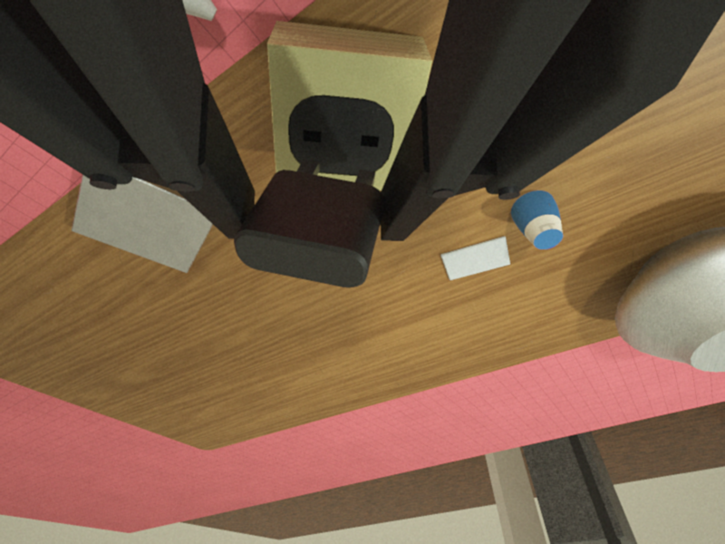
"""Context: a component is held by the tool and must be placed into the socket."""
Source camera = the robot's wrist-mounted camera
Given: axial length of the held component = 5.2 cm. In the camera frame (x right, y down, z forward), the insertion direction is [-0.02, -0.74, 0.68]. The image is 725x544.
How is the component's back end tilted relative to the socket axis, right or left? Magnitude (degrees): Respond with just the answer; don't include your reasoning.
Left, 12°
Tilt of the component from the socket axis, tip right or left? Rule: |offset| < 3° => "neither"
Right
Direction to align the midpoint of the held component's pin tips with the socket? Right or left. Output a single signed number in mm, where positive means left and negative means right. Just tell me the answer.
-0.3
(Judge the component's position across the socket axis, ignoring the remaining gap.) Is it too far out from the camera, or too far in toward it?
Too far out from the camera, 8.5 mm.
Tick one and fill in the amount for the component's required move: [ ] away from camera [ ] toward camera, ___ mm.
Toward camera, 8.5 mm
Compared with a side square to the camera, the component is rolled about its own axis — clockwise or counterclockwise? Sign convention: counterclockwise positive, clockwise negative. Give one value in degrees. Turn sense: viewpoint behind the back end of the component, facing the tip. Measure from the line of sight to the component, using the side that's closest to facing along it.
+18
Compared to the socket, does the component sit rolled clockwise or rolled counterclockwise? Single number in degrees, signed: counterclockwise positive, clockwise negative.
+1
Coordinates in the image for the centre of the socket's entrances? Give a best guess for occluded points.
(341, 138)
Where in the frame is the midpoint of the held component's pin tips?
(339, 169)
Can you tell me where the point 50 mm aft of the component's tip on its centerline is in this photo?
(301, 257)
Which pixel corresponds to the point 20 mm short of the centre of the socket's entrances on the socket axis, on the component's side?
(340, 167)
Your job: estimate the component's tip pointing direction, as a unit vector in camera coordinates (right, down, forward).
[0.19, -0.71, 0.68]
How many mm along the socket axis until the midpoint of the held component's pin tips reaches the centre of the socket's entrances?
7.7 mm
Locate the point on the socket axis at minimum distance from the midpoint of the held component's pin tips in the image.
(341, 149)
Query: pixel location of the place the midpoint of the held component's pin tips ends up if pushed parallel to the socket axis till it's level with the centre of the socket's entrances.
(339, 158)
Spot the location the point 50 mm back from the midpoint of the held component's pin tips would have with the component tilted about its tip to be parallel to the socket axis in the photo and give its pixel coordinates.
(336, 263)
